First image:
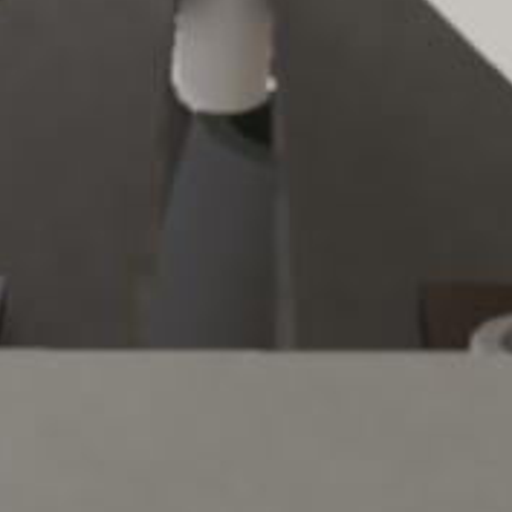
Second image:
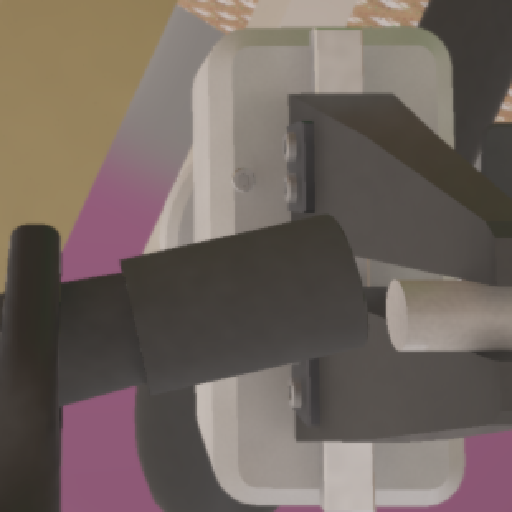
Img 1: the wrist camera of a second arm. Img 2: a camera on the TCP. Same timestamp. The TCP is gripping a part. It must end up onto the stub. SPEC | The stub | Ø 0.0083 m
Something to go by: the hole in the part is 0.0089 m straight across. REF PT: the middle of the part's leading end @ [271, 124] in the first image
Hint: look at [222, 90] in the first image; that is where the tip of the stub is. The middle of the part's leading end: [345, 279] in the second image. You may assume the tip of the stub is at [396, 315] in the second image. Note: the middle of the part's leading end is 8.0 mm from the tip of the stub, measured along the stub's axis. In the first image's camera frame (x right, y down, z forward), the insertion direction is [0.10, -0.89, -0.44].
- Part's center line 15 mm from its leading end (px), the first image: [233, 247]
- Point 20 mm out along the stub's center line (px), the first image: [216, 268]
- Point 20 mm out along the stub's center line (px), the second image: [229, 315]
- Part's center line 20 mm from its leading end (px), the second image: [171, 318]
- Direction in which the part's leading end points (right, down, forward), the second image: [0.98, -0.22, 0.02]
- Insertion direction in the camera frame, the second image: [1.00, 0.00, 0.00]
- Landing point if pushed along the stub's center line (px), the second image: [415, 279]
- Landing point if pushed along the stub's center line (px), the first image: [275, 53]

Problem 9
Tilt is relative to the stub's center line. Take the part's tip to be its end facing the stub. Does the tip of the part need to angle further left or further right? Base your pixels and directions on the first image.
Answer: Further left

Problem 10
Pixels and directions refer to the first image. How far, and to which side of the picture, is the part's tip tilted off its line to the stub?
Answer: 12° to the right

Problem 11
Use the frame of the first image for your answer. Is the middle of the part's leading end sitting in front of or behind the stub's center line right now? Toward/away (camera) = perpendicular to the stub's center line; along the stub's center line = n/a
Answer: Behind
